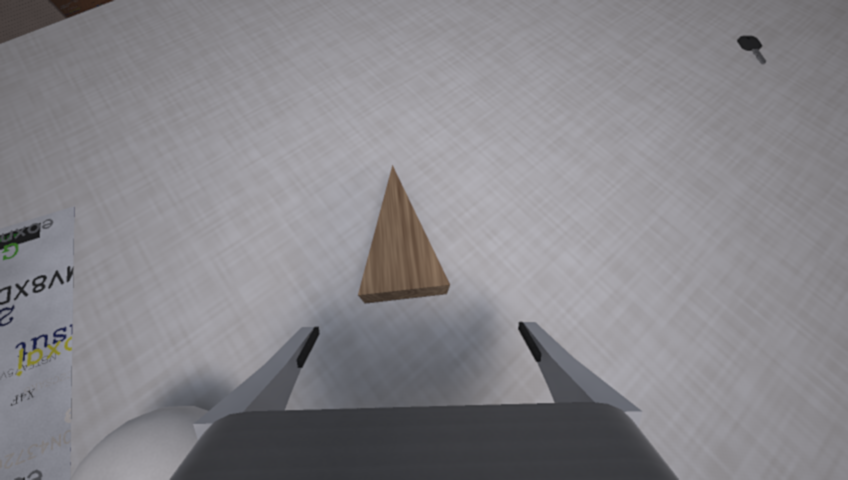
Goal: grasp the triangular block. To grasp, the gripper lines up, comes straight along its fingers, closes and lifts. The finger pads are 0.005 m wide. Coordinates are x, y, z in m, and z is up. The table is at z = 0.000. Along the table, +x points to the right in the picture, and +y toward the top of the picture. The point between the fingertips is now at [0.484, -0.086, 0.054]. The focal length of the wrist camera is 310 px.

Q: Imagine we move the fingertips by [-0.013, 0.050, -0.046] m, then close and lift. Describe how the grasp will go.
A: It's held firmly, and lifts cleanly.
